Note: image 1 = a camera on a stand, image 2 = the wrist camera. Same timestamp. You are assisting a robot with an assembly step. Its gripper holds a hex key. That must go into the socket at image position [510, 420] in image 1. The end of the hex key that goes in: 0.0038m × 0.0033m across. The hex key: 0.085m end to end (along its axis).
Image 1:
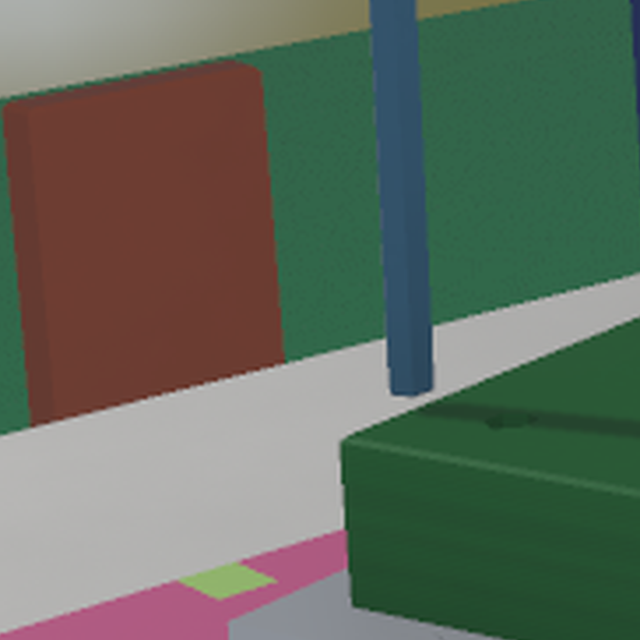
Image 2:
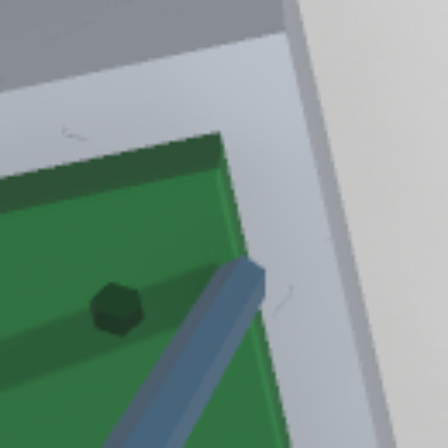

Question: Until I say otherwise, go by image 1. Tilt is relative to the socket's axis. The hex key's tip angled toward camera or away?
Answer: away
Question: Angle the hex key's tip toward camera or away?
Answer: toward
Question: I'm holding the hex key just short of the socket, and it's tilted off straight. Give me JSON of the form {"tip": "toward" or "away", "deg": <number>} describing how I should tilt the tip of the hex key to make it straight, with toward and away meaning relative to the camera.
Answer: {"tip": "toward", "deg": 7}
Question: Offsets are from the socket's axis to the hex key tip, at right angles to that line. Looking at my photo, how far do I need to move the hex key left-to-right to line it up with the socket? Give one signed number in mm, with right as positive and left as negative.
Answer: +7.0 mm
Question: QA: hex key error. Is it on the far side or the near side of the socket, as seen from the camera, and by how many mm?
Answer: Far side, 5.9 mm
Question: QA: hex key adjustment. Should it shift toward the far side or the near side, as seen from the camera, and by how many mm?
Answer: Near side, 5.9 mm
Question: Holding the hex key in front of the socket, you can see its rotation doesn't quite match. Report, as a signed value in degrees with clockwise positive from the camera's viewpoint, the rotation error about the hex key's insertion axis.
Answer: +13 degrees
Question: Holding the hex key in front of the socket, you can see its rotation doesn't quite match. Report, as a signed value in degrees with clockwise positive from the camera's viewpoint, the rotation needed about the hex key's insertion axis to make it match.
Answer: -13 degrees
